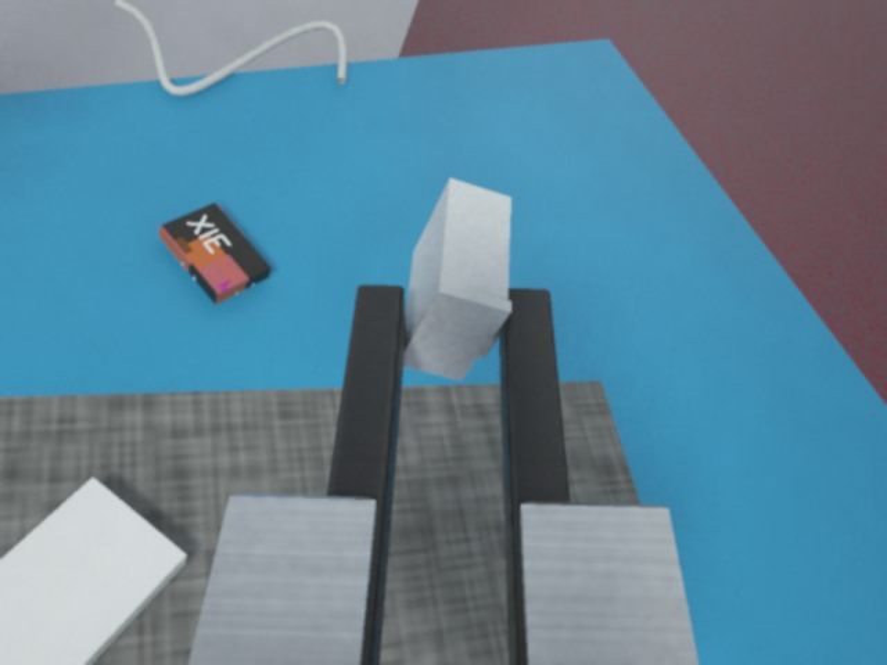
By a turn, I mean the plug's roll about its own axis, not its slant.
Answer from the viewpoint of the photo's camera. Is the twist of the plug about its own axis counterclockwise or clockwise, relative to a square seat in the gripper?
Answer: Clockwise
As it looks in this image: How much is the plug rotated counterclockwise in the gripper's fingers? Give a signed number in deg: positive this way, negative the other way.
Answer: -19
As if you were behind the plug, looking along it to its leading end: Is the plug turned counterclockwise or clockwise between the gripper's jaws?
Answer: Clockwise
